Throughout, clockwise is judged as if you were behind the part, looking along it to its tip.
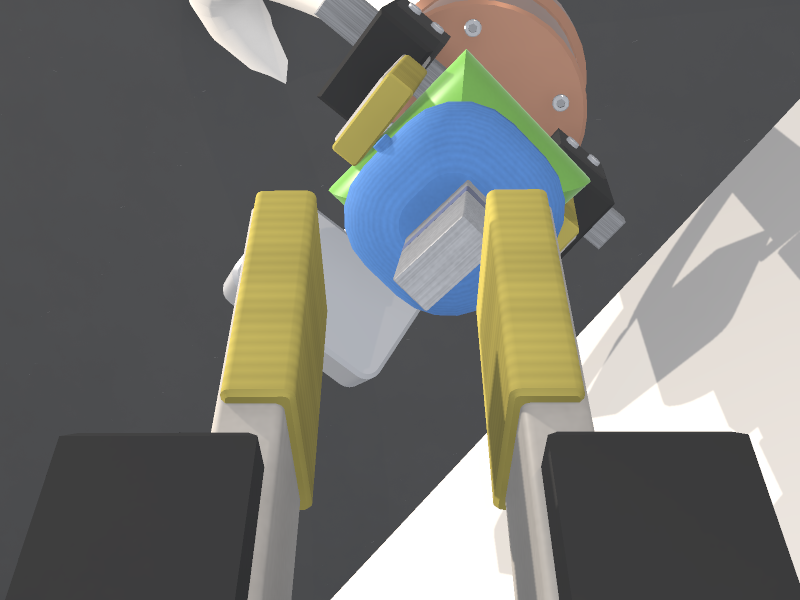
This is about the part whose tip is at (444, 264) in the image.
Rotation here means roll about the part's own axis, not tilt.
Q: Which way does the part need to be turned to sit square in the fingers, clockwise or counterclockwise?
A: clockwise

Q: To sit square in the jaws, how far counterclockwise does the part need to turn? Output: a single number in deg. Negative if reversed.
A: -6
